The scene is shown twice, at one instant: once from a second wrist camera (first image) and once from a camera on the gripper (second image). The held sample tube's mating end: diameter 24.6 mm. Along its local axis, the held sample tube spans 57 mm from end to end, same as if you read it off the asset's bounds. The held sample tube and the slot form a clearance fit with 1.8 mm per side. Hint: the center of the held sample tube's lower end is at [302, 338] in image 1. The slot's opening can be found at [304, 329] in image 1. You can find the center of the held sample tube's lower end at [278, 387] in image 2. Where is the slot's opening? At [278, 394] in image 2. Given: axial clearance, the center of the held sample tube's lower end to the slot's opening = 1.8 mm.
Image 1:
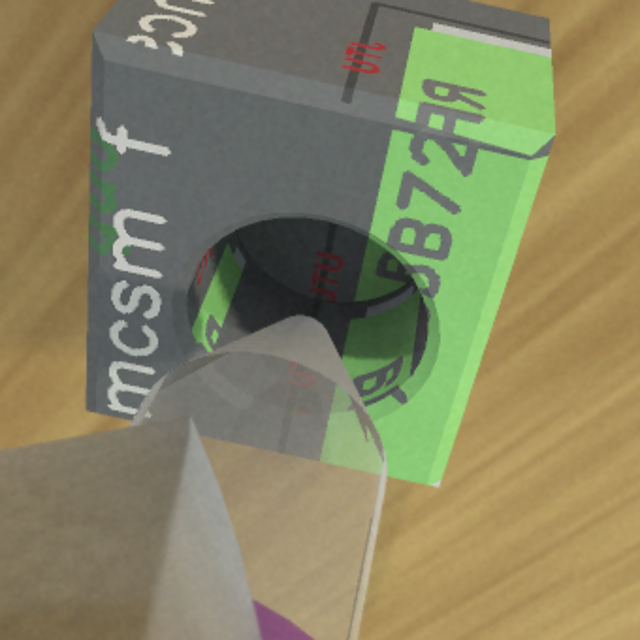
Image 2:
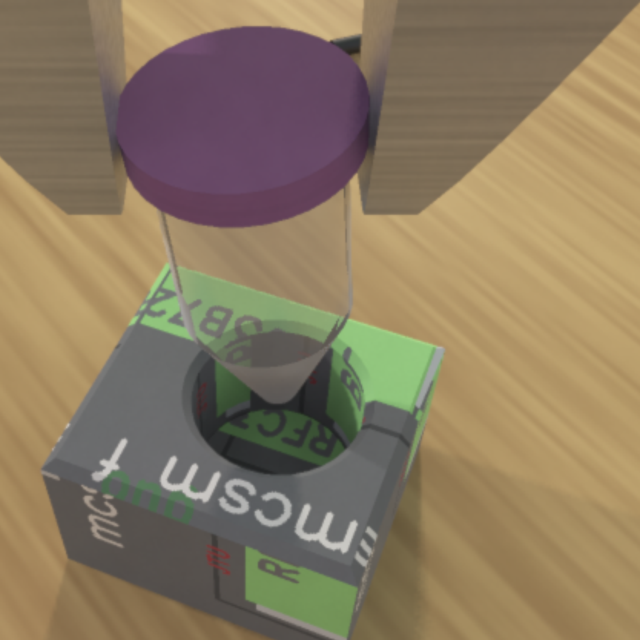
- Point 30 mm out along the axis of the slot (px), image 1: [250, 527]
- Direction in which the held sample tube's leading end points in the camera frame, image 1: [0.14, -0.52, 0.84]
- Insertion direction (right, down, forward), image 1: [0.12, -0.61, 0.78]
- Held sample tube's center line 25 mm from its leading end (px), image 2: [264, 284]
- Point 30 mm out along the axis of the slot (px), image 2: [284, 269]
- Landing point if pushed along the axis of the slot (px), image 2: [277, 394]
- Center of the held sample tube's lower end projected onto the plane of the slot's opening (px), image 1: [305, 329]
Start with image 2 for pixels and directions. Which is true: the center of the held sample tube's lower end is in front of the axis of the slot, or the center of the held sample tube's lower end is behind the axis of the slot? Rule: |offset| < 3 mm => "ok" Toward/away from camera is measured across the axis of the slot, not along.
ok
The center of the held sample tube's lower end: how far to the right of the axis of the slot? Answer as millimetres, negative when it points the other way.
-0.1
